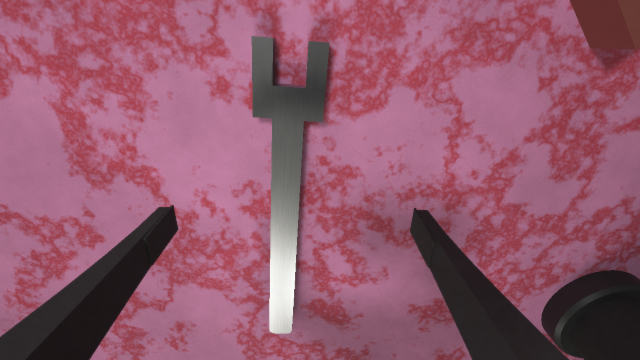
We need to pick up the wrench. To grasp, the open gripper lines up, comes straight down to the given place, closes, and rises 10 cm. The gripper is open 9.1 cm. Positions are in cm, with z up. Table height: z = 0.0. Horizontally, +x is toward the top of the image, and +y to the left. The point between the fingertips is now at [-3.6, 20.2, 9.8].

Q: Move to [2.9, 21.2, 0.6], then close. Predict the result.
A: It swings in the fingers, since they grip too far from its center of mass.

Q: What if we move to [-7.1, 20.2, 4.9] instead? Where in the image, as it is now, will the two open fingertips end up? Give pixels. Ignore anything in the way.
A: [222, 224] and [379, 226]

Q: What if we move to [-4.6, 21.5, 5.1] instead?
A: [192, 186] and [361, 189]
